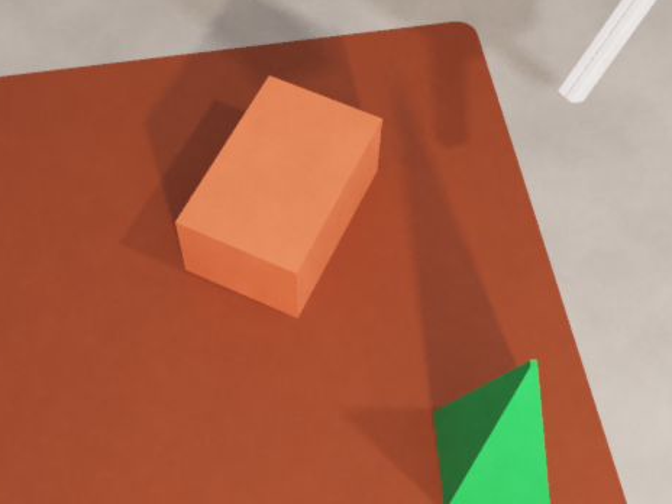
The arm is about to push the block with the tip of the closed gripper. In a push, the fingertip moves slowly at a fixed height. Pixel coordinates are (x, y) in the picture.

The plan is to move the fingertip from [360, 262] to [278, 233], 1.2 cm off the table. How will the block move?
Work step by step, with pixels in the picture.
In the picture, it goes mostly left.
The center of mass is at [283, 194]. Projected to the push's height, it's at [283, 207].
The push's line passes below the center of mass.
Pushing left, below the center of mass, turns it clockwise.
Answer: It slides, and turns clockwise by about 25° (seen from above).
